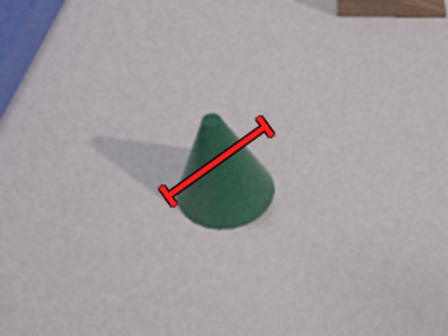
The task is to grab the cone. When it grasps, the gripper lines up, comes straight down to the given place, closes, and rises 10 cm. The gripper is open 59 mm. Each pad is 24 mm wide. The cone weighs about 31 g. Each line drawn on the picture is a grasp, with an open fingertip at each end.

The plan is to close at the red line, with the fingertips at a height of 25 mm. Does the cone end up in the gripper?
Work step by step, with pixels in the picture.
Open fingertips: [168, 196] and [265, 126]
Way in: clear.
The fingers overlap it by 23 mm from their tips.
Width at the pads: 27 mm
Once gripped, the pads press on it about 25° from head-on.
Weight: about 31 g
Center of mass: [222, 171], 1 mm horizontally from the middle of where it's gripped
The pads can hold that.
Answer: Yes
